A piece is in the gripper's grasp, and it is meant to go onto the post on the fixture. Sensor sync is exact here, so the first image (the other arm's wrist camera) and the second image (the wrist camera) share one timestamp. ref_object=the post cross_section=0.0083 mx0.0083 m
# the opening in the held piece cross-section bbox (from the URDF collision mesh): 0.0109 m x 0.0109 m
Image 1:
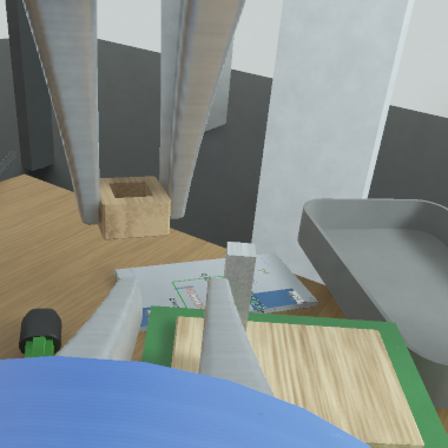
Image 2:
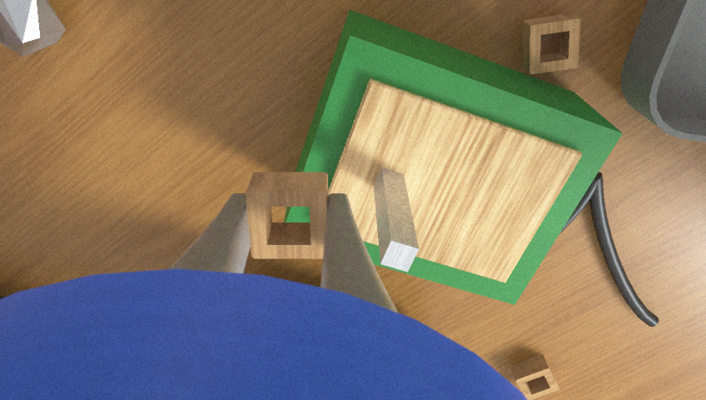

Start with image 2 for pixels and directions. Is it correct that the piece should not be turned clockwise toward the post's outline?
No

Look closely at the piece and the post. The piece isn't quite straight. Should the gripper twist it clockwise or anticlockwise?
clockwise

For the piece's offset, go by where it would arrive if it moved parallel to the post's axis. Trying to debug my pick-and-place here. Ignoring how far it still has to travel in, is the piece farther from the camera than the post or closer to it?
Closer

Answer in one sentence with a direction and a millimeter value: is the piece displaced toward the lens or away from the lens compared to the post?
It is displaced 18 mm toward the lens.

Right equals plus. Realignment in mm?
29 mm

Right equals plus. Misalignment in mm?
-29 mm
